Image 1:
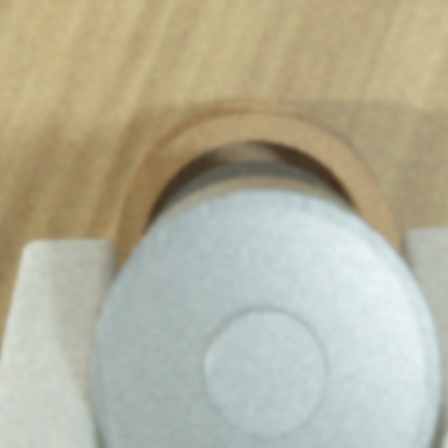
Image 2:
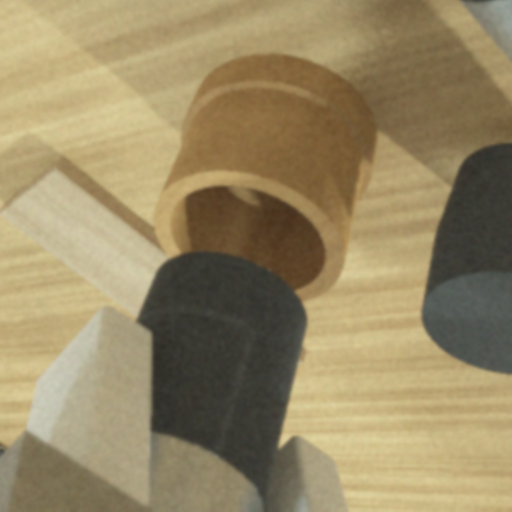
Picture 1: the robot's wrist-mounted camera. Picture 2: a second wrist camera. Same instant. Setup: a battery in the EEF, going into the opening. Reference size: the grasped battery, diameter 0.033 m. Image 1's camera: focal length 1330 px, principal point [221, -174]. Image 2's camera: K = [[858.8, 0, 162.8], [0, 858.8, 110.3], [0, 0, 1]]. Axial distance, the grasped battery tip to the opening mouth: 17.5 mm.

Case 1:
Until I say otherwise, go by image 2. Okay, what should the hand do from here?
Move the battery 0.1 cm farther from the camera. Then guide it straight in.
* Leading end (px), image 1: [257, 282]
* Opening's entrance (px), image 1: [255, 259]
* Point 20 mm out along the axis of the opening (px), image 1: [256, 276]
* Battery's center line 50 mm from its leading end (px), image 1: [264, 348]
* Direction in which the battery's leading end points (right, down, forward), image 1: [0.01, 0.20, 0.98]
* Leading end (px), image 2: [228, 303]
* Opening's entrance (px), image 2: [246, 242]
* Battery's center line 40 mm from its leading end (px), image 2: [169, 487]
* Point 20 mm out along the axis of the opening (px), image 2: [222, 315]
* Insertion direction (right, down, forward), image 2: [0.31, -0.64, 0.70]
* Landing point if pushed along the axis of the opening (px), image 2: [248, 240]
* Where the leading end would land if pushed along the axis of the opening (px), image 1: [256, 266]
